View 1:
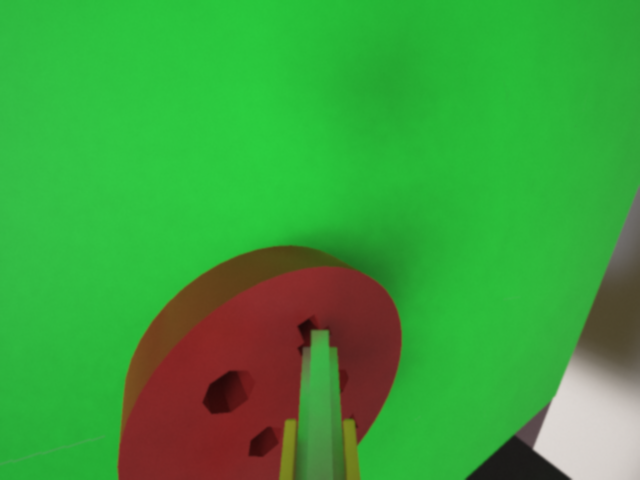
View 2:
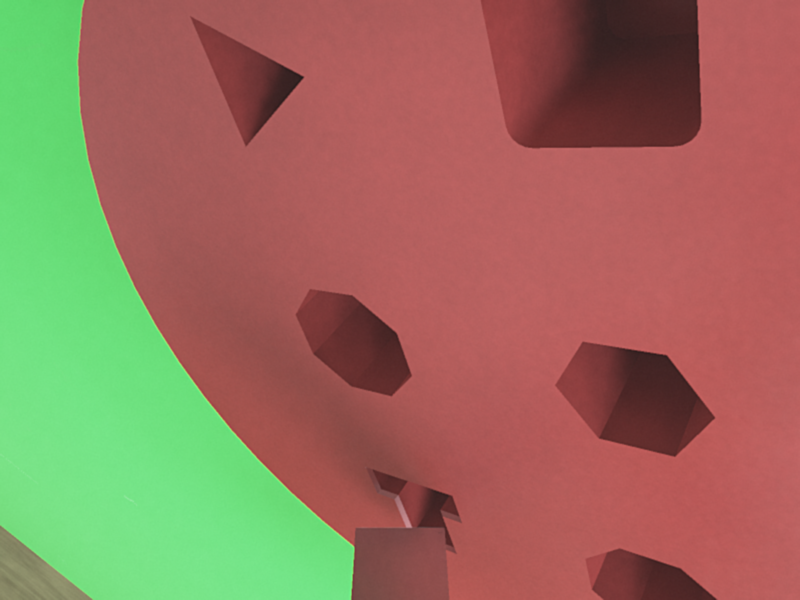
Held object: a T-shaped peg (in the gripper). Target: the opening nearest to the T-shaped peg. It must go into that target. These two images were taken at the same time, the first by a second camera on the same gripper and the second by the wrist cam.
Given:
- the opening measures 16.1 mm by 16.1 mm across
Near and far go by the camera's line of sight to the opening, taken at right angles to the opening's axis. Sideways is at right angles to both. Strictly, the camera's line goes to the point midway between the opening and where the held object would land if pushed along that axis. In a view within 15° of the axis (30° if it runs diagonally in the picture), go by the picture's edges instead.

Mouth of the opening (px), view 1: (312, 333)
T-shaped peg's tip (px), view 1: (320, 341)
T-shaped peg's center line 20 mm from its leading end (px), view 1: (320, 388)
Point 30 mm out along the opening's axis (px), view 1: (354, 380)
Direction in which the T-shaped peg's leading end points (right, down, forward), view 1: [0.00, -0.52, 0.86]
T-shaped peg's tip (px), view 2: (399, 554)
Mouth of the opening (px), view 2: (420, 514)
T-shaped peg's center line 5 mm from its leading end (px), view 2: (399, 580)
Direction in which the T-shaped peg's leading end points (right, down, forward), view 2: [0.00, -0.52, 0.86]
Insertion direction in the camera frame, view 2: [0.52, -0.59, 0.61]
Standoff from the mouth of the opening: 7.4 mm
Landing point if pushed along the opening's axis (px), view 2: (422, 519)
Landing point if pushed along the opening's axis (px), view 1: (311, 331)

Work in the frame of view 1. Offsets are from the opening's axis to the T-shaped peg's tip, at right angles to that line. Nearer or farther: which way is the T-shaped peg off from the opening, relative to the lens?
Nearer

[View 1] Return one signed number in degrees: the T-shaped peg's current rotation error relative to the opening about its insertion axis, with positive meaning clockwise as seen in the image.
15

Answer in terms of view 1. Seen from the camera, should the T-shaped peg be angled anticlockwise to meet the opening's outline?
Yes
